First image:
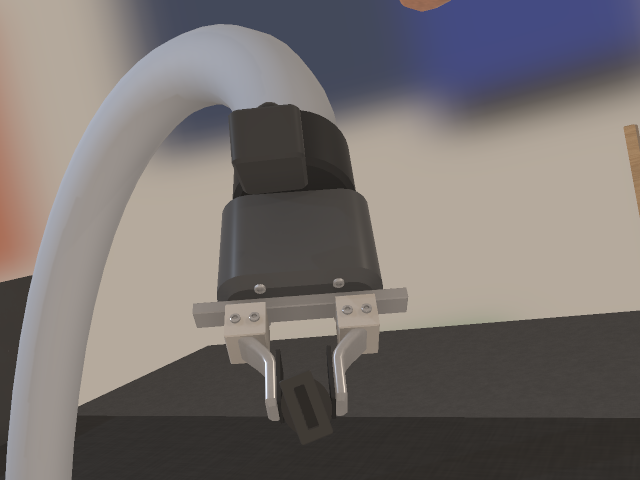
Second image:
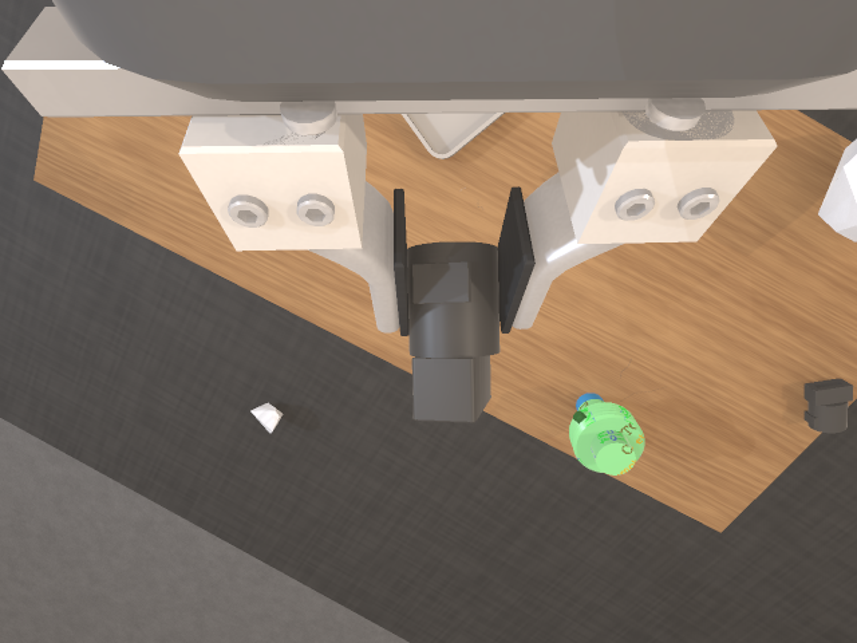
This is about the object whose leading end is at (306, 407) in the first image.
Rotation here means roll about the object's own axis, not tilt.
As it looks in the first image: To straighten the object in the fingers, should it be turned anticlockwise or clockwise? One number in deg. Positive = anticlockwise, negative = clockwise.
-17
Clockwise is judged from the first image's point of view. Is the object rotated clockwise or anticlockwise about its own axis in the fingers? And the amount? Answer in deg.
anticlockwise, 17°
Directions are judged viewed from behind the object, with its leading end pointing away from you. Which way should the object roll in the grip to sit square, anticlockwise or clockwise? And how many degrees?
anticlockwise, 17°
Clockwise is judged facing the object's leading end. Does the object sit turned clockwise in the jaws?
no
